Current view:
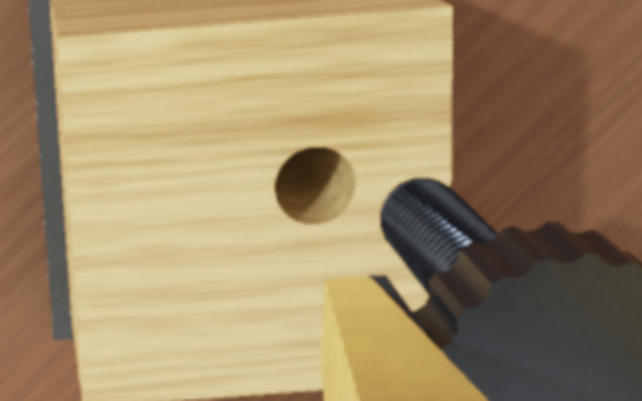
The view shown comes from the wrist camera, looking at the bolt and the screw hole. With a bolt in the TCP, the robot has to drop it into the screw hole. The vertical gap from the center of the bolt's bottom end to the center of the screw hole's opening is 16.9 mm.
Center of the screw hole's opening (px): [315, 185]
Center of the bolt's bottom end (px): [419, 215]
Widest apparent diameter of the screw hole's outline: 83 px
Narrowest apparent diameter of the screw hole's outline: 77 px
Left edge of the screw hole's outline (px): [274, 185]
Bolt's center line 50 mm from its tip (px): [527, 337]
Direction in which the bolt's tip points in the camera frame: [0.01, -0.32, 0.95]
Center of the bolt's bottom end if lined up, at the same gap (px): [336, 216]
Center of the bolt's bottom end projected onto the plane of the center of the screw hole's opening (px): [392, 184]
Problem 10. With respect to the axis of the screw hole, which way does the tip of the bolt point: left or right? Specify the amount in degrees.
0 degrees
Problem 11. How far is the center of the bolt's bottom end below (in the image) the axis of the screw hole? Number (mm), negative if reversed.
-0.3
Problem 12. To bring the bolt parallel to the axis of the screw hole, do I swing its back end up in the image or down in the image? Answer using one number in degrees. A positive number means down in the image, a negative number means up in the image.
0
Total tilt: 0 degrees
